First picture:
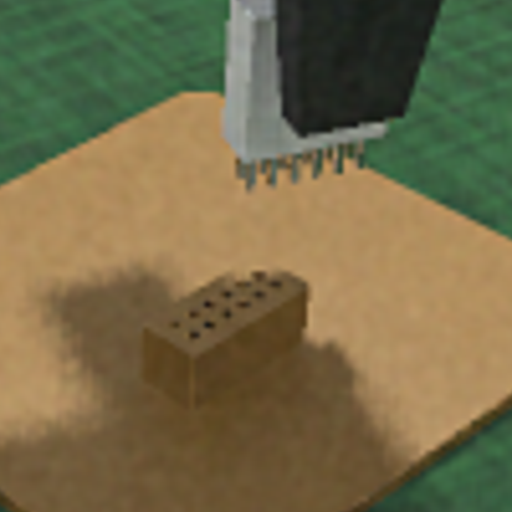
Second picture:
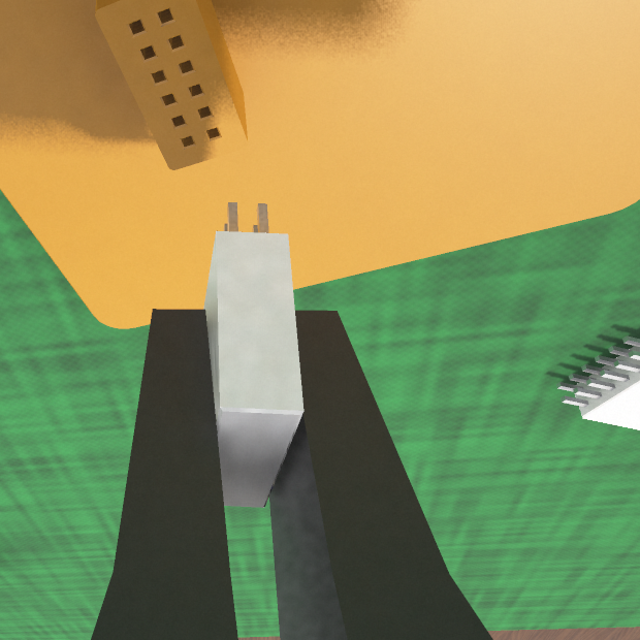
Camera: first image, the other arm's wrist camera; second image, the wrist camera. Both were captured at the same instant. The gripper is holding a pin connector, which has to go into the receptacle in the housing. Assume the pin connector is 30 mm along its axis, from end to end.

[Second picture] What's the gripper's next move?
Turn the pin connector 24 deg counterclockwise, as seen from its tail end. Move the pin connector 0.6 cm left and 1.5 cm towards the camera. Then guide it straight in.
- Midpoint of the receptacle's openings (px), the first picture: x=226, y=304
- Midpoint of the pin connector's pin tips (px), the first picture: x=299, y=172
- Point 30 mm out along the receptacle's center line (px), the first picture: x=237, y=128
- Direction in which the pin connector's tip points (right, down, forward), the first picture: [0.03, 0.73, 0.68]
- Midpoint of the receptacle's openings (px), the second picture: x=177, y=84
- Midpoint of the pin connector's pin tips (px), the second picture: x=236, y=256
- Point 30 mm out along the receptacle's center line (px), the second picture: x=181, y=272
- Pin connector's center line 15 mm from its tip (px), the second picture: x=240, y=352
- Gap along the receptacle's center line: 1.5 cm
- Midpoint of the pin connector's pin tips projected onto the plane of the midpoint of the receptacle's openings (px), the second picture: x=231, y=176
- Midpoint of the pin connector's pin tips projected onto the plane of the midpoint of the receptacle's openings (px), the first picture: x=292, y=253
